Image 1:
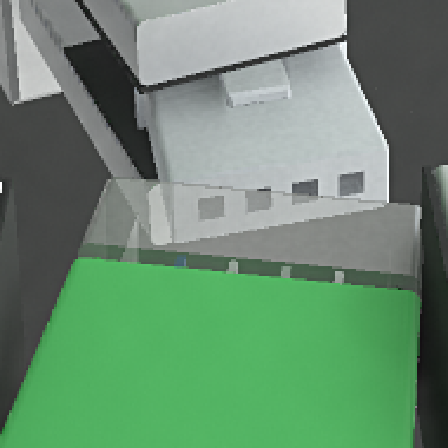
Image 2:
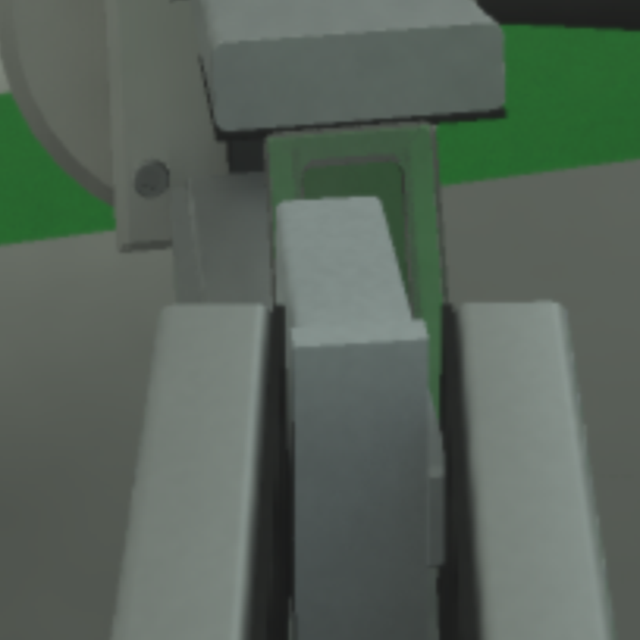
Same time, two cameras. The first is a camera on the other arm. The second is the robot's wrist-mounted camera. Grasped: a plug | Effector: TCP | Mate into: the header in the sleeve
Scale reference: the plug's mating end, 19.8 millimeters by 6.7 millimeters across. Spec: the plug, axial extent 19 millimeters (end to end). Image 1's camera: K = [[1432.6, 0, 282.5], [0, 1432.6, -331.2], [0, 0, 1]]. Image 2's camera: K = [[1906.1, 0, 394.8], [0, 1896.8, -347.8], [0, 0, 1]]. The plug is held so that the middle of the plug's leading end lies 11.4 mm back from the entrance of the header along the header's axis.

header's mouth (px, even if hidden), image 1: (263, 255)
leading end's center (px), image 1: (282, 195)
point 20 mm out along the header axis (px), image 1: (293, 119)
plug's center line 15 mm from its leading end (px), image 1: (248, 95)
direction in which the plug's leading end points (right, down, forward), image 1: [0.22, 0.31, -0.92]
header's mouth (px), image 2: (361, 314)
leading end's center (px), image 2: (328, 342)
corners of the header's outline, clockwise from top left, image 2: (300, 168), (403, 160), (424, 464), (318, 473)
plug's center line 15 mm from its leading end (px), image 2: (353, 478)
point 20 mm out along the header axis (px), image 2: (366, 365)
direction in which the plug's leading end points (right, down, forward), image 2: [-0.13, -0.16, 0.98]
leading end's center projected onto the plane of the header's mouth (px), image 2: (329, 315)
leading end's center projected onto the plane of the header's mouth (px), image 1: (264, 280)
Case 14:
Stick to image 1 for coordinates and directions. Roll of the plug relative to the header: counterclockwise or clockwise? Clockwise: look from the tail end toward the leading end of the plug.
clockwise
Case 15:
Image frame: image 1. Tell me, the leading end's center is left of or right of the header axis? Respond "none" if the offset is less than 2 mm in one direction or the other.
none
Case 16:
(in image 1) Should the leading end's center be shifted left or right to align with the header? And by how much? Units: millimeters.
left, 0.5 mm
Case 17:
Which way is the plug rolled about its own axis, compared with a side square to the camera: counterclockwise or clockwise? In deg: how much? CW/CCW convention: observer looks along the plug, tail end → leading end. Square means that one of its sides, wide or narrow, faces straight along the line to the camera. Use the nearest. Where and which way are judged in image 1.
counterclockwise, 14 degrees
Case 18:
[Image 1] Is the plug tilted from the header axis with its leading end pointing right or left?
right
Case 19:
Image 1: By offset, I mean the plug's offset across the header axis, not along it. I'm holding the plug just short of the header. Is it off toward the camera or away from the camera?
It's off away from the camera.
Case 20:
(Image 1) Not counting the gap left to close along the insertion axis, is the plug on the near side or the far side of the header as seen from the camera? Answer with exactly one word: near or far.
far
